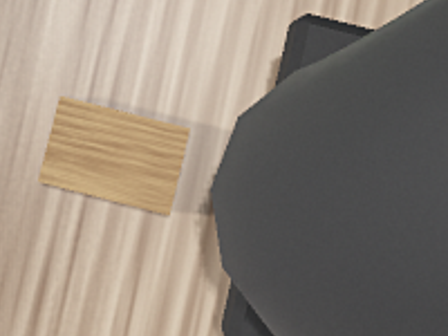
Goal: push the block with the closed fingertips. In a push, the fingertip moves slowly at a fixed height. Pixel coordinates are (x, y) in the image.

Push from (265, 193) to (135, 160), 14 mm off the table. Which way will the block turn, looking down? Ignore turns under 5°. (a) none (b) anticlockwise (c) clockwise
a
